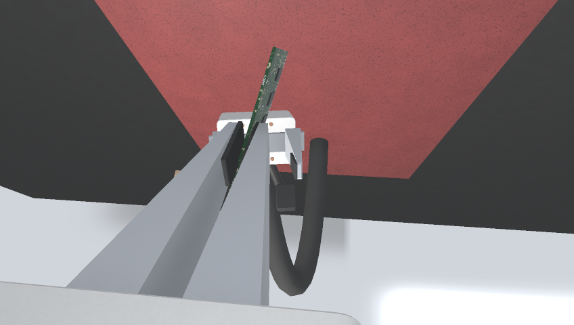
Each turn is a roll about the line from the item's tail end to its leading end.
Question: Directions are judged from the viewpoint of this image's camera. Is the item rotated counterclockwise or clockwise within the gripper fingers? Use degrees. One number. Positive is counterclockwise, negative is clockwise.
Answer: -18.1
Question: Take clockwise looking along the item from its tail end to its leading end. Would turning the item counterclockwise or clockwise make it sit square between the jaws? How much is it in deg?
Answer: counterclockwise, 18.1°
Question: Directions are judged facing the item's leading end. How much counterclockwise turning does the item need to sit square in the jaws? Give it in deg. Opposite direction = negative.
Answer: -18.1
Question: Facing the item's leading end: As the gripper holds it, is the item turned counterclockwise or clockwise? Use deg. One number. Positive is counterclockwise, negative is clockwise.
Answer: 18.1
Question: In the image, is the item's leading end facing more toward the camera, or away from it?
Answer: away
